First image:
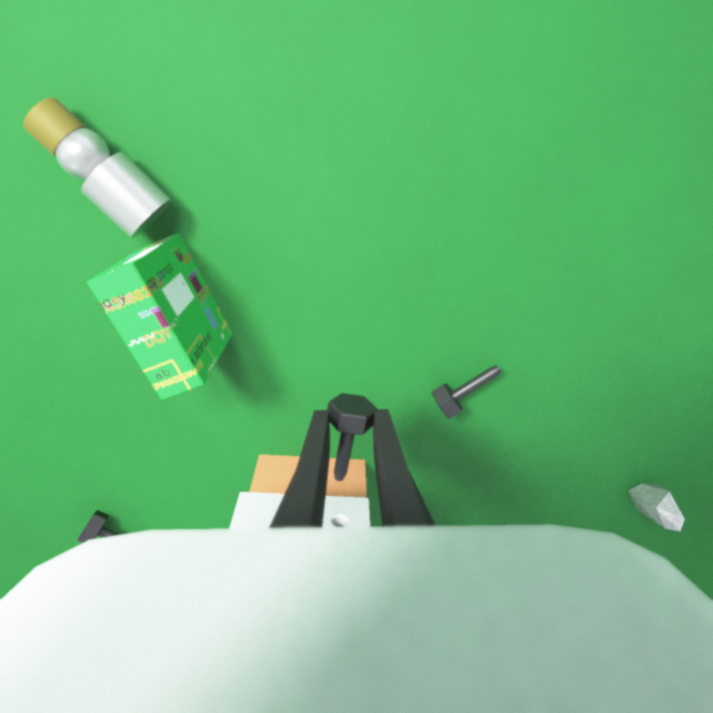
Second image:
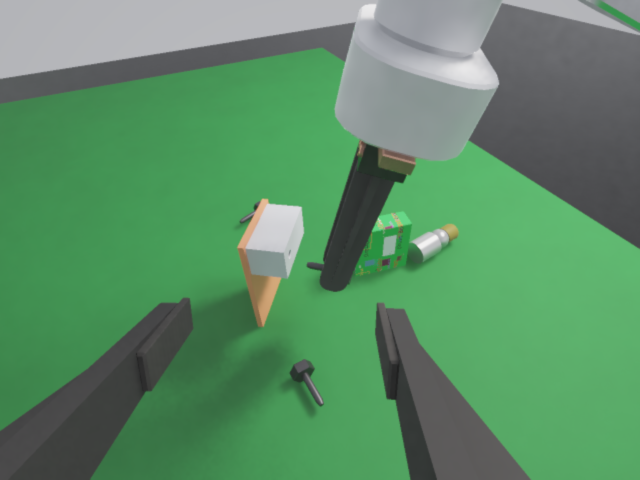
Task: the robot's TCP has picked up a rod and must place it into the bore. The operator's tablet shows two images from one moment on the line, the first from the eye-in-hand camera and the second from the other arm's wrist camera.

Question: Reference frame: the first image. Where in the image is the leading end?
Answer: (339, 478)
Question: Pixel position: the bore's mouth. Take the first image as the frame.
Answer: (339, 520)
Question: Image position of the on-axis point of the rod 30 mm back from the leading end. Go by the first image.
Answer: (352, 407)
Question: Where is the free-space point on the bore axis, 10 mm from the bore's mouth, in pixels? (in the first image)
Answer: (341, 498)
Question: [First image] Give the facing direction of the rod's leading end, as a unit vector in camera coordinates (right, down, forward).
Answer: [-0.17, 0.90, 0.41]
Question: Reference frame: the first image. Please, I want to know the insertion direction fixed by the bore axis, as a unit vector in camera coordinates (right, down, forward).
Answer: [-0.07, 0.91, 0.42]
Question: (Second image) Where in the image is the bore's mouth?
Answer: (289, 254)
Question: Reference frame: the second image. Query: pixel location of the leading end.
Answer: (307, 264)
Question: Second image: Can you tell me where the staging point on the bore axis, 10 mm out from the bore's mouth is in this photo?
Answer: (304, 255)
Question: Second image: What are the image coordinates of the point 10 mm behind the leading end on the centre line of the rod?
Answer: (321, 267)
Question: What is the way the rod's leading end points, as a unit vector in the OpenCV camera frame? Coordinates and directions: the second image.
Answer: [-0.96, -0.17, 0.24]
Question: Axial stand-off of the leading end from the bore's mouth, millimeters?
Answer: 11 mm
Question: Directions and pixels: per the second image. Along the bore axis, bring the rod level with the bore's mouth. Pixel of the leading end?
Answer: (291, 262)
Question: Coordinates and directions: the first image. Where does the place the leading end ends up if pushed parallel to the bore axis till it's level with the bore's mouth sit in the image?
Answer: (337, 502)
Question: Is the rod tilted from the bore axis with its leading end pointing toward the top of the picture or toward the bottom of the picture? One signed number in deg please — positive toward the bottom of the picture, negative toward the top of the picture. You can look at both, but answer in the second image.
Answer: -4
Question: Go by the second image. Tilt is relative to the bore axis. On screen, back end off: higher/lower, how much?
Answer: Lower, 4°
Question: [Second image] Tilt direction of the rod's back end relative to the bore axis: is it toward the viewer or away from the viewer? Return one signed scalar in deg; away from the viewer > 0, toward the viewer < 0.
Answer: -4
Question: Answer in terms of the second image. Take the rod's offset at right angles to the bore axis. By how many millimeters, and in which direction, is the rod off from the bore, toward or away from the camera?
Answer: 8 mm away from the camera
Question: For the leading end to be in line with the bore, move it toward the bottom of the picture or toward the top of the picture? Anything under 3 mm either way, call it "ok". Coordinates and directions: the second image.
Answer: up
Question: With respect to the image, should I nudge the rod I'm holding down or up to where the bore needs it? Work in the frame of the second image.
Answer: up
